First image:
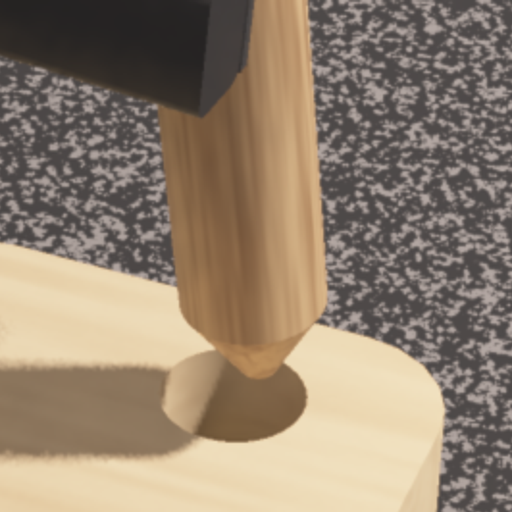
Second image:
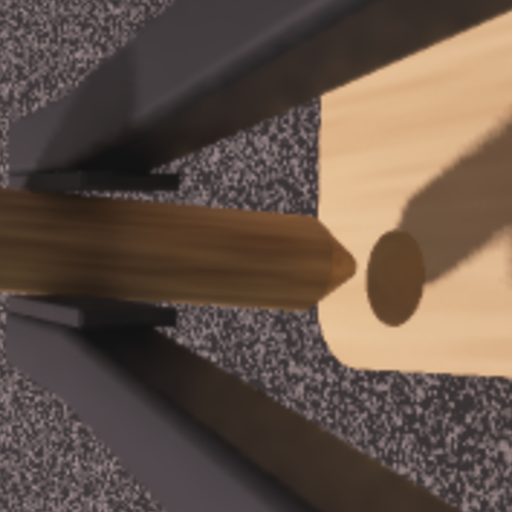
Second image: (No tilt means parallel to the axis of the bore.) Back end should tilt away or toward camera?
away
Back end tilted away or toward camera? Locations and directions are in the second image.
toward
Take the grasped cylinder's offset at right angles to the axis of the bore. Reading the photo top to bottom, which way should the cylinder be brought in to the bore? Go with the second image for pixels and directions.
Toward the bottom
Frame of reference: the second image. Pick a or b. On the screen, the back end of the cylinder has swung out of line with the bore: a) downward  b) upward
b
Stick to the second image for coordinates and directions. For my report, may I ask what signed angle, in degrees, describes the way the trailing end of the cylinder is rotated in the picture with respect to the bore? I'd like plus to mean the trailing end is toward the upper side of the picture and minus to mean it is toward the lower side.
+2.1°
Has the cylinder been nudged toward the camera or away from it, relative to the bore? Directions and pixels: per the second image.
Away from it
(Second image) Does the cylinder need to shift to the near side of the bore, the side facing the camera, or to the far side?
near
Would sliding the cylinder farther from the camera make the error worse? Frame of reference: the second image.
Yes
